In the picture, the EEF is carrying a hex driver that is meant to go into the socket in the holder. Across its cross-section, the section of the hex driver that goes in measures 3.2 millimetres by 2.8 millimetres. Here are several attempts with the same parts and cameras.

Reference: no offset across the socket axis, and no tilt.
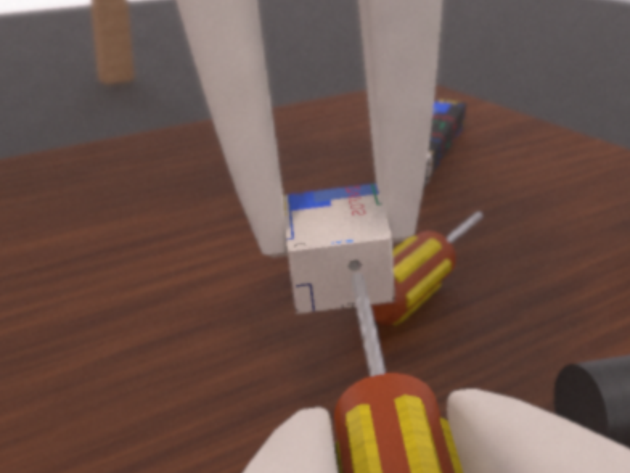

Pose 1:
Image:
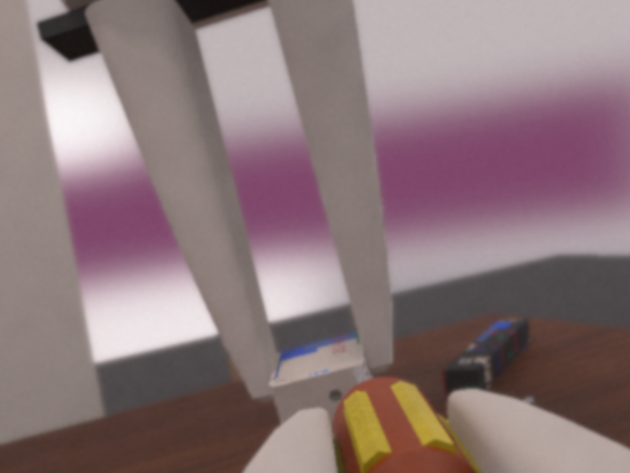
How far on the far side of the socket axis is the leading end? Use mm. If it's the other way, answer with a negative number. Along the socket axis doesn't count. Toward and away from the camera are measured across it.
-7.1
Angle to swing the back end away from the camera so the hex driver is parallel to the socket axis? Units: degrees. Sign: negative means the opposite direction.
+5.6
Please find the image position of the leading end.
(358, 370)
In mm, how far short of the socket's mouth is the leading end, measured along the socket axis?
1.2 mm

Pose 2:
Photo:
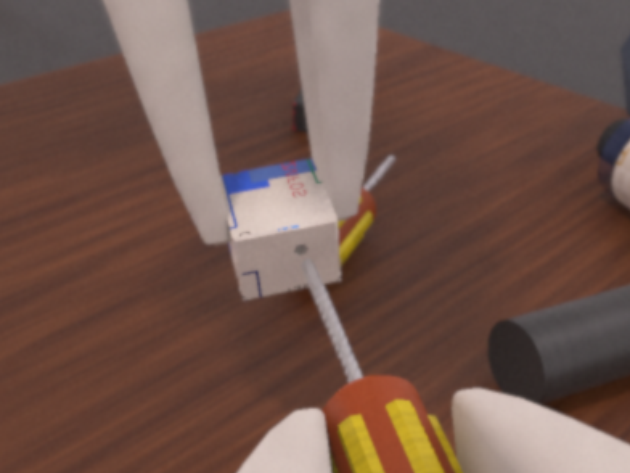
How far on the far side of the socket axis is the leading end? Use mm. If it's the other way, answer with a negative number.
-1.0
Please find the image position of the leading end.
(307, 263)
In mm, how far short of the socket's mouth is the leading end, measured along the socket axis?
6.3 mm

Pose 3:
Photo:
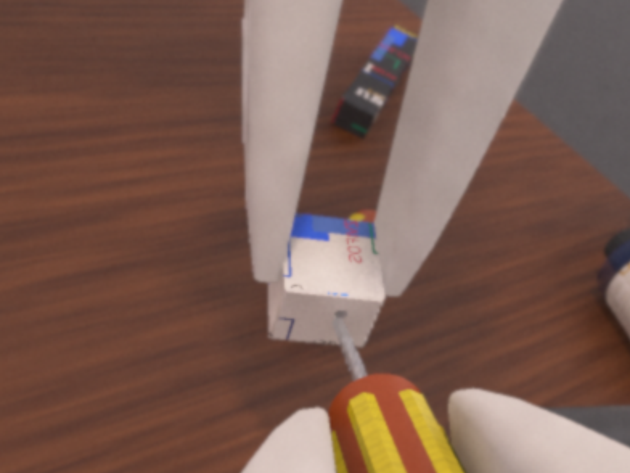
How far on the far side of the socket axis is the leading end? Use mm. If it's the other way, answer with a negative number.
-0.3
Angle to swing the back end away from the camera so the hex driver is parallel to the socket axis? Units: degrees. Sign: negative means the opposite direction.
+26.9
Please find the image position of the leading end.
(337, 322)
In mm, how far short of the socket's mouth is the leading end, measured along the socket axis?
2.6 mm

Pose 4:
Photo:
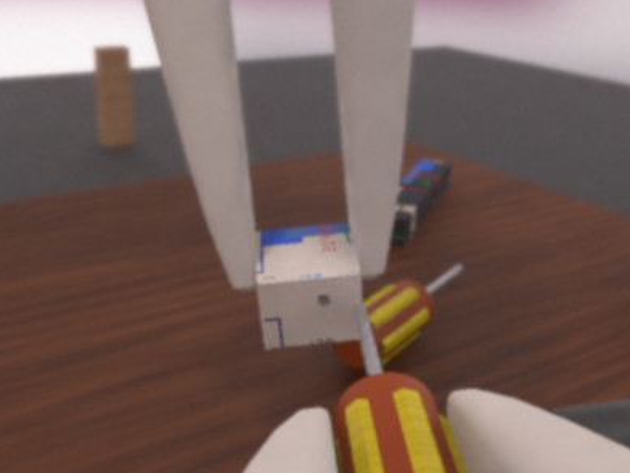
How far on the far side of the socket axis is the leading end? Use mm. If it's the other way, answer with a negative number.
+3.9
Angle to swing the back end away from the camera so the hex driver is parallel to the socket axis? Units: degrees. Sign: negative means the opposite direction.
+5.0
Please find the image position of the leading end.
(359, 308)
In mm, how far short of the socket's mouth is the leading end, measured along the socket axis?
0.3 mm

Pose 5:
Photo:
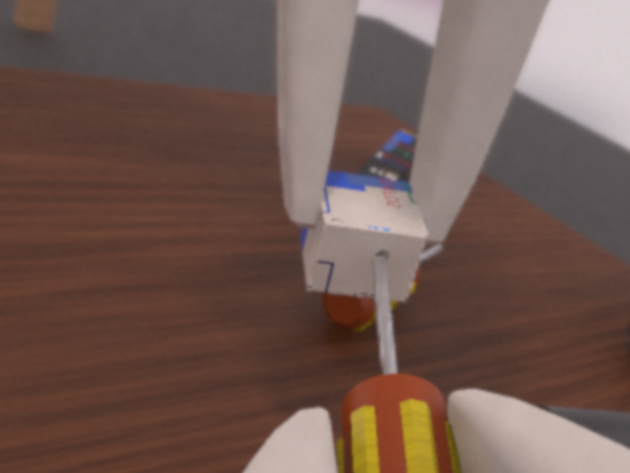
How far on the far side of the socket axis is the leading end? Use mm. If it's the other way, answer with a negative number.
-0.4
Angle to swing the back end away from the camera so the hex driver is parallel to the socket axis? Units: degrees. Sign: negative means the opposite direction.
-3.9
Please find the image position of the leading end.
(378, 260)
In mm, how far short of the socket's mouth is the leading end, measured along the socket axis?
1.9 mm

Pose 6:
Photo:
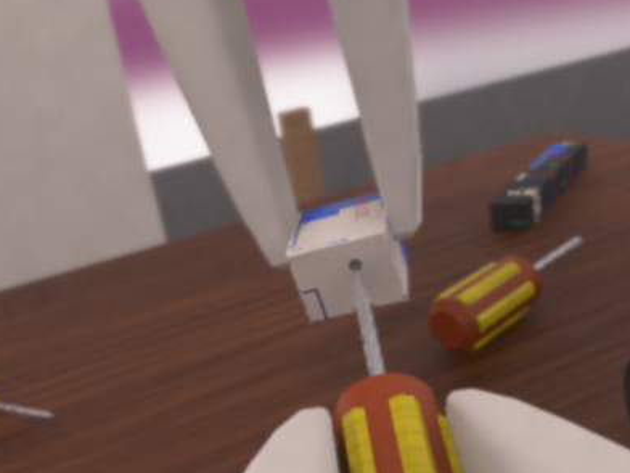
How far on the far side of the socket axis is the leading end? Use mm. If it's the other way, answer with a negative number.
+1.4
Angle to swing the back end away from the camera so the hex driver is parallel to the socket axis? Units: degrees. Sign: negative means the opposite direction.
-6.7
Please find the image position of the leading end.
(357, 277)
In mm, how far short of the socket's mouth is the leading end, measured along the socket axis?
3.5 mm

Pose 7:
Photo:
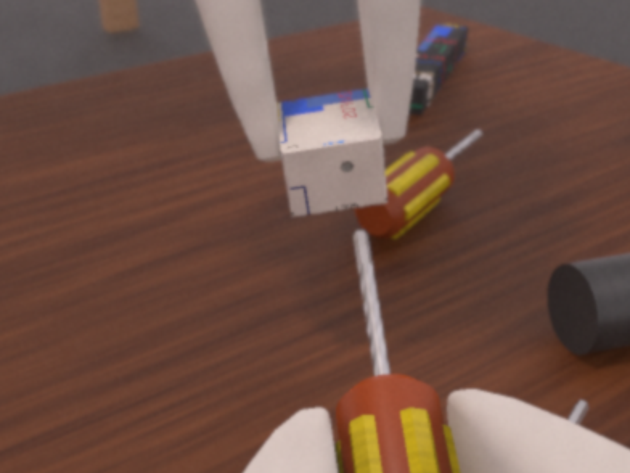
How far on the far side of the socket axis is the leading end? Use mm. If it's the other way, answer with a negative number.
+2.6
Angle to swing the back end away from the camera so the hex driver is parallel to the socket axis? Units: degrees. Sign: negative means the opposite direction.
-10.6
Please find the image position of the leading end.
(360, 234)
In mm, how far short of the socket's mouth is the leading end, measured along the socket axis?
25.7 mm
